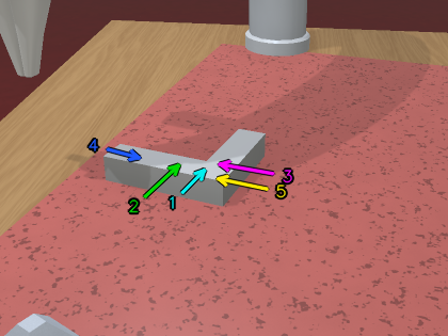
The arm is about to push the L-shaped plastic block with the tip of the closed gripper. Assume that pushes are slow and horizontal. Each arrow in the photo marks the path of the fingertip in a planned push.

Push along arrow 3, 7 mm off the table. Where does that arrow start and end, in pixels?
From (272, 173) to (220, 164)

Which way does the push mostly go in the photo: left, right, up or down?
left

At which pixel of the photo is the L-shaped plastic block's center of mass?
(197, 167)

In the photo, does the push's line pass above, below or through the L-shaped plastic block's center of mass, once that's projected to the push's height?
Above it

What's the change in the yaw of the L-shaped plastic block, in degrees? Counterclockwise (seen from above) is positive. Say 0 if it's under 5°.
15
